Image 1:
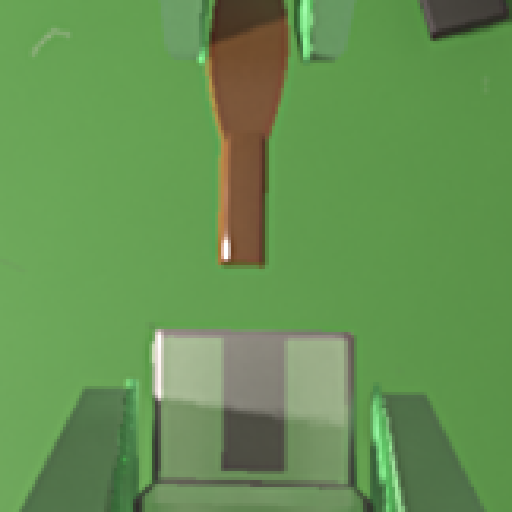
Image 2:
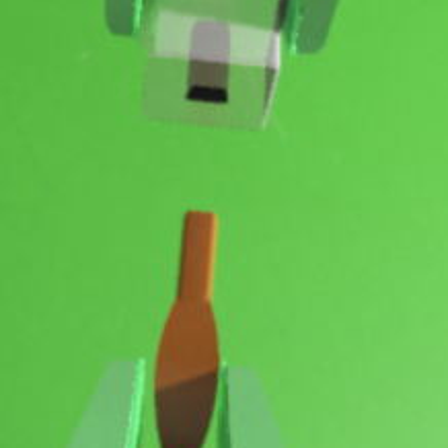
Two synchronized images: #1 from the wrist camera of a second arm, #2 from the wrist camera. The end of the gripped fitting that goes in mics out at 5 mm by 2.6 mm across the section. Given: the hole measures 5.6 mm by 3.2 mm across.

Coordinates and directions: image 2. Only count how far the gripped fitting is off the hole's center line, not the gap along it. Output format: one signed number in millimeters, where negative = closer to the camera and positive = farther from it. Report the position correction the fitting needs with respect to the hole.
-17.6
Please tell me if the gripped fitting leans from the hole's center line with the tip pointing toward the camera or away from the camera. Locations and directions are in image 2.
toward
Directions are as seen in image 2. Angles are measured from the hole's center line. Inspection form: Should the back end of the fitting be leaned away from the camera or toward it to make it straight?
The back end should be leaned 8° toward the camera.
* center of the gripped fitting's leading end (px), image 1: [242, 264]
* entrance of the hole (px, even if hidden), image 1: [254, 334]
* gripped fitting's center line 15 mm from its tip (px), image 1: [245, 122]
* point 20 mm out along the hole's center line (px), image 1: [255, 113]
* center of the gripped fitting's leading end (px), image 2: [200, 214]
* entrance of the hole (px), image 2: [207, 94]
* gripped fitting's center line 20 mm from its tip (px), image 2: [188, 351]
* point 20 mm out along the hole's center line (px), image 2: [200, 223]
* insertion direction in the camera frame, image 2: [0.10, -0.80, 0.59]
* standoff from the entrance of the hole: 7.9 mm
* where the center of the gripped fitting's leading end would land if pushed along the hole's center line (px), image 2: [203, 168]
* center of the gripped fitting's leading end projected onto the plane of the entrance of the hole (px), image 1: [242, 344]
